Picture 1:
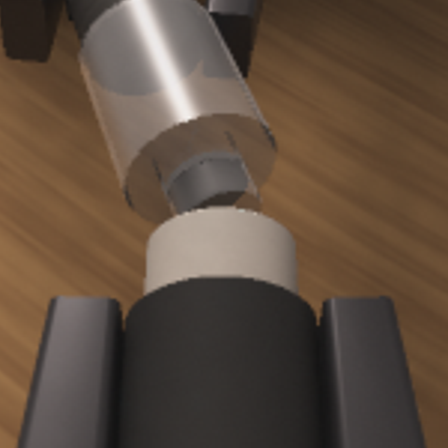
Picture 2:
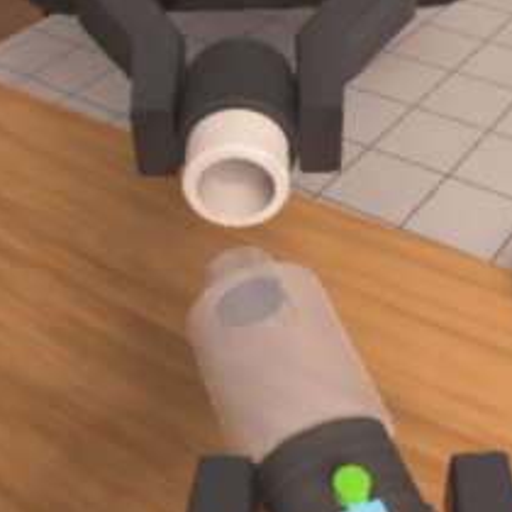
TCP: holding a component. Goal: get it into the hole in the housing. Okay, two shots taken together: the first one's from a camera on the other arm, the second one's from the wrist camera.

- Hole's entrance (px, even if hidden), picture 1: (221, 247)
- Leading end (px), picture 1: (222, 219)
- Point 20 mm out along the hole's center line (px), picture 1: (221, 85)
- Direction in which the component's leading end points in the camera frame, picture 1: [0.32, 0.56, -0.76]
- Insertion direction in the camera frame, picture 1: [0.00, 0.65, -0.76]
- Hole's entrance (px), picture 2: (235, 189)
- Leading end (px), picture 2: (237, 270)
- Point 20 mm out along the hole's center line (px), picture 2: (232, 311)
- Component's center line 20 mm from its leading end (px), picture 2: (295, 402)
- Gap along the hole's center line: 0.0077 m
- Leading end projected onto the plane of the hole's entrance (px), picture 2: (238, 227)
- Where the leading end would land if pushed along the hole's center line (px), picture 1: (222, 285)
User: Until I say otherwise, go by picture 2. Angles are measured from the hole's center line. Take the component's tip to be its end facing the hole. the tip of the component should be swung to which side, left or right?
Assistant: right
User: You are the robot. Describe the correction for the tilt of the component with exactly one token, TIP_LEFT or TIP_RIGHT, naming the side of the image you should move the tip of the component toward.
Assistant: TIP_RIGHT
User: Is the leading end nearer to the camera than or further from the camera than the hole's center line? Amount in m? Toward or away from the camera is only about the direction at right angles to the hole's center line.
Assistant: Further, 0.0065 m
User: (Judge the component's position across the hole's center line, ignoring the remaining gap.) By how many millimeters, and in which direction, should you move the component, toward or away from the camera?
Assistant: 6.5 mm toward the camera
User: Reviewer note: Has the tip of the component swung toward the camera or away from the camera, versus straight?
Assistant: The tip has swung 2° toward the camera.
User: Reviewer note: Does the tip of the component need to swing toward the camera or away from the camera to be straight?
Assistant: The tip needs to swing 2° away from the camera.
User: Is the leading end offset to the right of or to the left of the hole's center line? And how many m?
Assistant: Right, 0.0004 m
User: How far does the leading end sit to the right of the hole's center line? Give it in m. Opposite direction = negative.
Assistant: 0.0004
